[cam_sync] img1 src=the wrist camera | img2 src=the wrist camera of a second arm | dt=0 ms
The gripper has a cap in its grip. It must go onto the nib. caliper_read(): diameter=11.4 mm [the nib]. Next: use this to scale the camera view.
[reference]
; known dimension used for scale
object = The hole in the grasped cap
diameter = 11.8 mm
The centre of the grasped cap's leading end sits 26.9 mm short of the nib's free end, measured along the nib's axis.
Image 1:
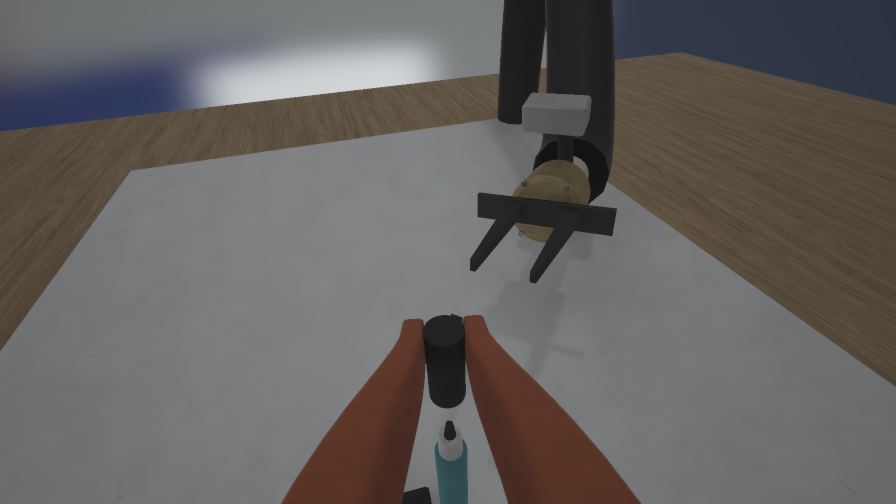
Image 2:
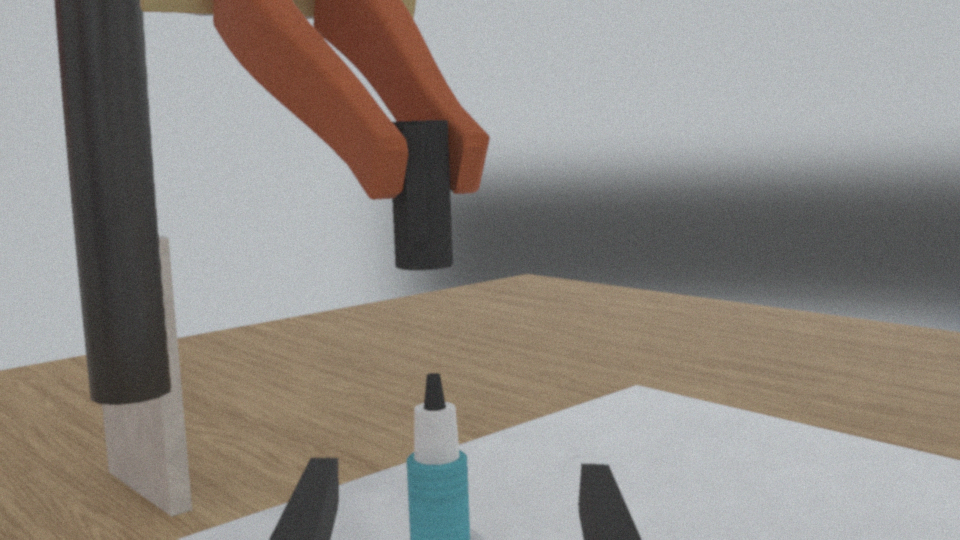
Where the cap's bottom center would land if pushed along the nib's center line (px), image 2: [428, 372]
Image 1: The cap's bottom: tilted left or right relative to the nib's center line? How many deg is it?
0°
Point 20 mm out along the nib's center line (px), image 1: [447, 396]
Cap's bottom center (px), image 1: [447, 392]
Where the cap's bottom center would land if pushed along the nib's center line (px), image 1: [449, 429]
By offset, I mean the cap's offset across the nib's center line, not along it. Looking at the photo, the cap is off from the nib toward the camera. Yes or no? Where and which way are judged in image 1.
Yes
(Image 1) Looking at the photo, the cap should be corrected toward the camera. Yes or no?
No
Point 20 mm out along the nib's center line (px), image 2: [430, 295]
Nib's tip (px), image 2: [433, 374]
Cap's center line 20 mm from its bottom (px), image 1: [445, 359]
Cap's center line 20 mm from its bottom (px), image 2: [420, 184]
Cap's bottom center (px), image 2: [424, 266]
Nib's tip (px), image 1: [449, 424]
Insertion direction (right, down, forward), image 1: [0.03, 0.79, 0.61]
